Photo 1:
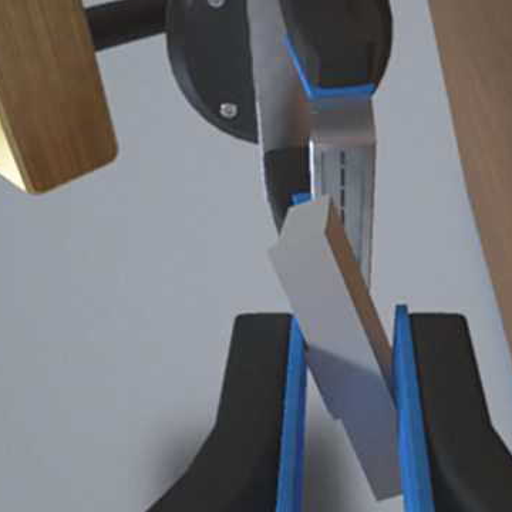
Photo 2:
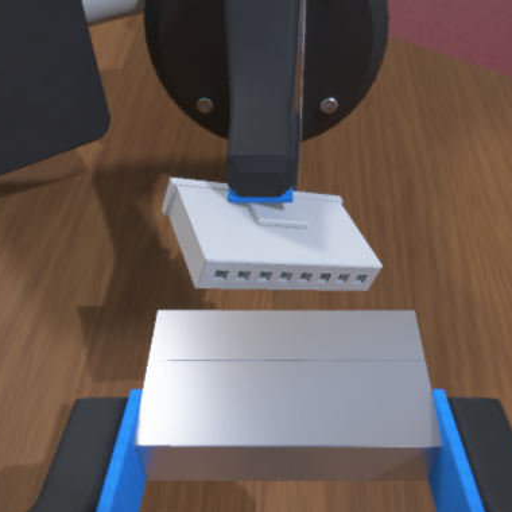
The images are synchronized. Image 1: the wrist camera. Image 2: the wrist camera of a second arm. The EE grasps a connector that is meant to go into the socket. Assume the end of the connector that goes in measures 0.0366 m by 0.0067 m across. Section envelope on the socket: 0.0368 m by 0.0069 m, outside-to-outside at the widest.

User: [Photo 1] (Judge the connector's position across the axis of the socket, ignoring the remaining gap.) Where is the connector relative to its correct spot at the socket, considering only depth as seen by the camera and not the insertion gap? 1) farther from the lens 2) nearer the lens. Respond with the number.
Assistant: 1

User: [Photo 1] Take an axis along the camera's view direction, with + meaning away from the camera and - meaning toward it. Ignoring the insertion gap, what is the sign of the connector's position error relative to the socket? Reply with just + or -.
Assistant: +

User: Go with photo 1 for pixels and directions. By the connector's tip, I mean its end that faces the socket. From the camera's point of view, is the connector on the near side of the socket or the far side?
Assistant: The far side.

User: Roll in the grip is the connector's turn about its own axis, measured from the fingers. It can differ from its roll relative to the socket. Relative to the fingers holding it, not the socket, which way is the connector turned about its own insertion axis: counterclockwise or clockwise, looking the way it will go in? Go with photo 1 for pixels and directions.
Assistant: Counterclockwise

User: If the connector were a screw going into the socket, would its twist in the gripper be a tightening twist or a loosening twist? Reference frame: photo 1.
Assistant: It would be a loosening twist of 21 degrees.

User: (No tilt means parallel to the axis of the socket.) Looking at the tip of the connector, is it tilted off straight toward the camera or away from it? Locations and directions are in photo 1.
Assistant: Away

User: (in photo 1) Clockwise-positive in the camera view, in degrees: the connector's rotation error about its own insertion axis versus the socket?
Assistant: -21°

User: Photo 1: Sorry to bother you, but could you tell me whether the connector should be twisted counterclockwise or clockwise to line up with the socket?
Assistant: Clockwise

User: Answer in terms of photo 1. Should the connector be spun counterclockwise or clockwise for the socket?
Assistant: Clockwise

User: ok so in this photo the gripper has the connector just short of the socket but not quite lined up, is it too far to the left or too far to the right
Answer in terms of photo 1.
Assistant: too far to the right
